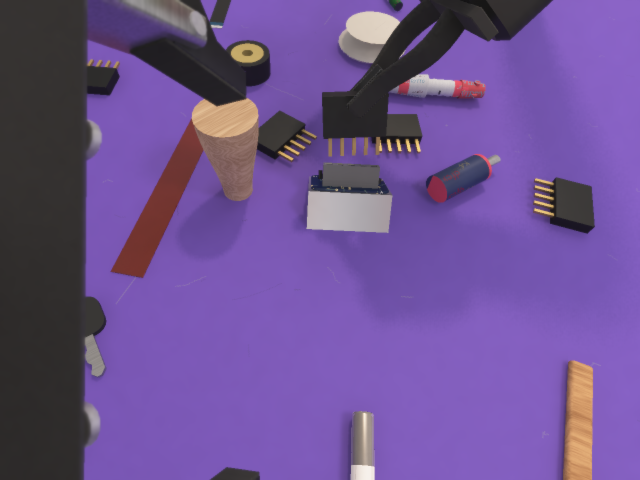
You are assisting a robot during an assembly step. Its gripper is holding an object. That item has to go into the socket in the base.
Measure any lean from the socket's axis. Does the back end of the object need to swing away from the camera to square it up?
Yes

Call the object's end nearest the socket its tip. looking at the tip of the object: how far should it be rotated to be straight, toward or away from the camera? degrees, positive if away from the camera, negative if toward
-14°

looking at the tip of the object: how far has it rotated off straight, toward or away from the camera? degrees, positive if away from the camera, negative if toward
+14°

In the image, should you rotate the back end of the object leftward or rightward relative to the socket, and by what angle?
Rightward, 4°

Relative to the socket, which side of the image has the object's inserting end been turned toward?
Right
